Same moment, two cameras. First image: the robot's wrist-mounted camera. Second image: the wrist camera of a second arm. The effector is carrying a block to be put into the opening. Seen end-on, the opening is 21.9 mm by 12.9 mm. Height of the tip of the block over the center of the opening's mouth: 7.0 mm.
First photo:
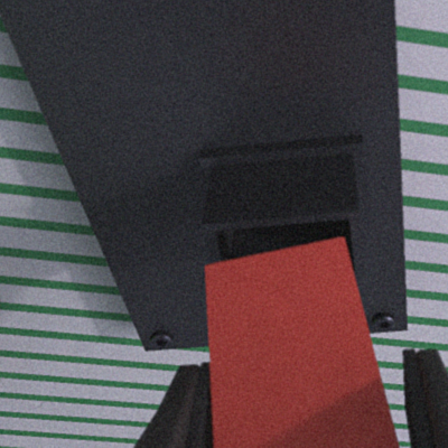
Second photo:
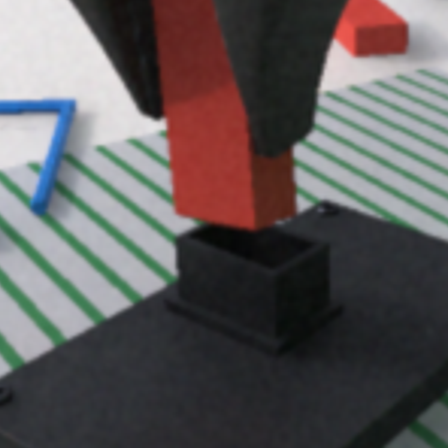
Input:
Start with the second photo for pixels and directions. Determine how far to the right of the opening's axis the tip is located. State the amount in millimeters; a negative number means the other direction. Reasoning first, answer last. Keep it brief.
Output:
Tip at [236, 216], opening at [251, 240]
Gap along the axis ≈ 7.0 mm
Pushed straight in, it lands at [237, 249]
Its miss has a component of 14.2 px left
Scale that way ≈ 5.29 px/mm
Offset = 14.2 / 5.29 = 2.7 mm
Answer: -2.7

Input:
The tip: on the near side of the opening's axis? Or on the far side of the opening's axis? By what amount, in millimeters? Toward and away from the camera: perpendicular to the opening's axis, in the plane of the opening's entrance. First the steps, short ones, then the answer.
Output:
The second photo: tip at [236, 216], opening at [251, 240]
The first photo: tip at [279, 270], opening at [286, 251]
Let g be the gap along the axis, d the offset away from the second photo's camera, and s the offset to the right in the second photo
s ≈ -2.7 mm
In the second photo it looks 4.5 mm out along the axis: 0.89 g + 0.46 d = 4.5
In the first photo it looks -1.1 mm across the axis (right is positive): 0.78 d - 0.63 s = -1.1
Solving: g = 6.9 mm, d = -3.6 mm
Answer: 3.6 mm to the near side

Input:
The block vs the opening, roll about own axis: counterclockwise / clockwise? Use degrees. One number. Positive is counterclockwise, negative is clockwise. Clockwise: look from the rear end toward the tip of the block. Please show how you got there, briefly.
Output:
Across its tip, its midline runs from [216, 223] to [255, 209]
Matched to the opening, that would run from [216, 223] to [254, 209]
So it's rolled about 1° clockwise
Answer: -1

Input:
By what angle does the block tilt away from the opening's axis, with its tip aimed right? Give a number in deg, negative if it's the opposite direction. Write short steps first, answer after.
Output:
Tip at [236, 216]
30 mm back along its center line: [222, 55]
If it were straight, that would be at [229, 62]
The difference has a component of 6.9 px left
At about 5.73 px/mm, that's 6.9 / 5.73 = 1.2 mm
Its rear end leans asin(1.2 / 30) = 2° that way, so its tip points right
Answer: +2

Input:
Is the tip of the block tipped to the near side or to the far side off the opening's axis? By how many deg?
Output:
11° to the near side

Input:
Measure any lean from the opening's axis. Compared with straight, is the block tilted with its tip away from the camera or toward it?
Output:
It's tilted with its tip toward the camera.
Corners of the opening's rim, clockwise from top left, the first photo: [213, 231], [349, 219], [355, 271], [227, 282]
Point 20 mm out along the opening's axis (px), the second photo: [247, 144]
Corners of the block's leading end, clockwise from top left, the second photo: [179, 216], [218, 203], [293, 216], [255, 231]
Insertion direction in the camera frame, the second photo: [-0.02, 0.90, 0.44]
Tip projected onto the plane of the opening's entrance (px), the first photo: [280, 234]

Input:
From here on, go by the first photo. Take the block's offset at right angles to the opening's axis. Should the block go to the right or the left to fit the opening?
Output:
It should go to the right.

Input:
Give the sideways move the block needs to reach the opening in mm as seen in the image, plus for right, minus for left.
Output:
+1.1 mm
